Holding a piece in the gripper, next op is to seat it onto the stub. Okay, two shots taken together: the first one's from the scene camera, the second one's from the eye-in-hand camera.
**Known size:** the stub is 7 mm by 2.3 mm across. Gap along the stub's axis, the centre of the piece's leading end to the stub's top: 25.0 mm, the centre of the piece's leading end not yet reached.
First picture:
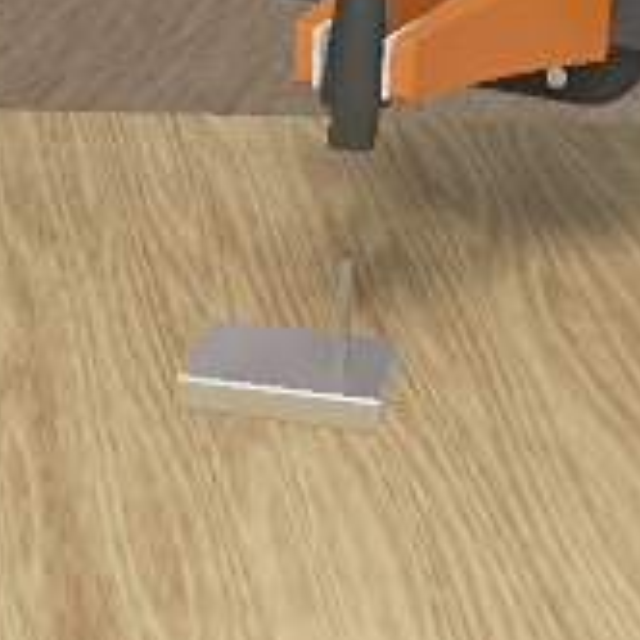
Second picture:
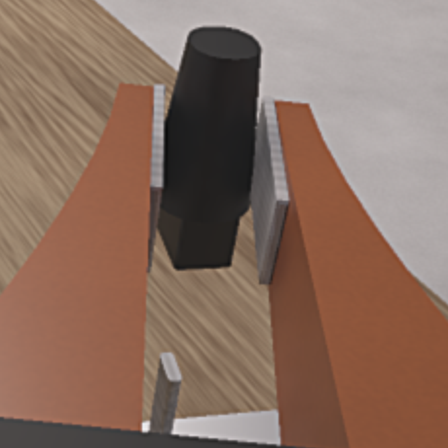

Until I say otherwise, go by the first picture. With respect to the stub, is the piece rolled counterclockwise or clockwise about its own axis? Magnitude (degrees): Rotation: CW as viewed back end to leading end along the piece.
0°
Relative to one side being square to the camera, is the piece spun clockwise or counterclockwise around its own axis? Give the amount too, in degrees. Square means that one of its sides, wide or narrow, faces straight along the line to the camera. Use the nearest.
Unclear from this view: probably between 16° clockwise and 12° counterclockwise. A closer look or another angle would help.
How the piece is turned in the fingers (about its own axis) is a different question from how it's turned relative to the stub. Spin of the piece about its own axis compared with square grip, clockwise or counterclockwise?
counterclockwise
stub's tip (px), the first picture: (347, 255)
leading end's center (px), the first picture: (352, 142)
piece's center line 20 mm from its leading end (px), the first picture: (357, 49)
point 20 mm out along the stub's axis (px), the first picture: (352, 164)
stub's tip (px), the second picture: (170, 366)
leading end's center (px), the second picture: (191, 243)
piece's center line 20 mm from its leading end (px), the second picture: (210, 128)
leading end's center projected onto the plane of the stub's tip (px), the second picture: (171, 365)
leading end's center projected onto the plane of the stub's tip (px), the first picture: (346, 255)
